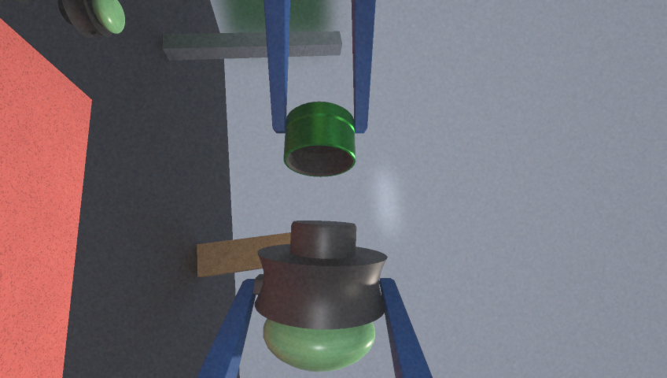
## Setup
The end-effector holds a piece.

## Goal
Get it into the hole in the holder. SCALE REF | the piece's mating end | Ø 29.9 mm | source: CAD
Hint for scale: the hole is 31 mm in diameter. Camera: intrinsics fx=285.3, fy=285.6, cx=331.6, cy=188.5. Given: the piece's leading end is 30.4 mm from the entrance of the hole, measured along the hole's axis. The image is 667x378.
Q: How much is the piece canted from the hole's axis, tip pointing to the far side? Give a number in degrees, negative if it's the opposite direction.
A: -19
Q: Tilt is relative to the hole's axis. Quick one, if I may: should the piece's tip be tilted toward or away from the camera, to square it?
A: Away
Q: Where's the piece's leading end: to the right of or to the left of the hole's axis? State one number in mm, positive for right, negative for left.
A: 2.3
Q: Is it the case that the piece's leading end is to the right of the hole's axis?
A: yes
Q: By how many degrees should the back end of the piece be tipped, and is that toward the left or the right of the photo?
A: 2°, toward the right.
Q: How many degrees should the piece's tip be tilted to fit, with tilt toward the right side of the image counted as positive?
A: -2°
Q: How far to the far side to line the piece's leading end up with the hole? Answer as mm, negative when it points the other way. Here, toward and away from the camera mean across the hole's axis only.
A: -0.7
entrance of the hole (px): (319, 162)
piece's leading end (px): (324, 222)
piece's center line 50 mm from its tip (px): (319, 334)
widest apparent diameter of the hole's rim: 63 px
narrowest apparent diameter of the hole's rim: 29 px
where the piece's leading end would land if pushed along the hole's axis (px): (324, 163)
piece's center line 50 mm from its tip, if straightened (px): (323, 346)
